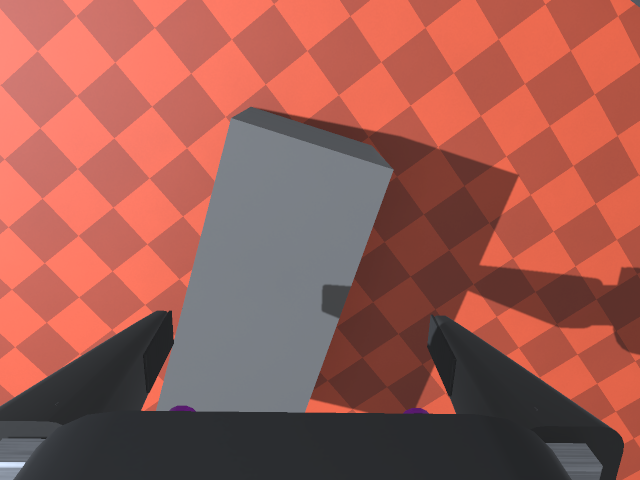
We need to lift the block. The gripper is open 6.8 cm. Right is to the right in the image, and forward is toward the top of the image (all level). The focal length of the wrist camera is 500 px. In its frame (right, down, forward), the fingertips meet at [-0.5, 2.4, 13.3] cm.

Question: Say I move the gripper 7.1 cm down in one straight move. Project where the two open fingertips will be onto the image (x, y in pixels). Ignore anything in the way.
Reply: [218, 241] and [388, 245]

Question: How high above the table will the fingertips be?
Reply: 2.5 cm

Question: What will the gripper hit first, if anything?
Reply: The block

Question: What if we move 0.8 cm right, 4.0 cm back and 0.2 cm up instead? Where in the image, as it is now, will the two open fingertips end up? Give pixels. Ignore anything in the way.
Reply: [213, 455] and [448, 457]

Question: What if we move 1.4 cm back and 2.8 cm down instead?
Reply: [198, 324] and [406, 327]

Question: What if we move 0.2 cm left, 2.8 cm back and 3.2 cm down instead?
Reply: [199, 355] and [396, 358]

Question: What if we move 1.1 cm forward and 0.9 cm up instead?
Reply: [158, 302] and [440, 307]

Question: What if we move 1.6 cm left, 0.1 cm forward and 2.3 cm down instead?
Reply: [141, 287] and [361, 291]

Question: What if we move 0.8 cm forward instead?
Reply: [170, 297] and [430, 302]

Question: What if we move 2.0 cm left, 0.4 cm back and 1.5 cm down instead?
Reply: [118, 314] and [349, 317]

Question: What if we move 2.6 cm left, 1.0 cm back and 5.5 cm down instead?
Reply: [144, 280] and [325, 284]
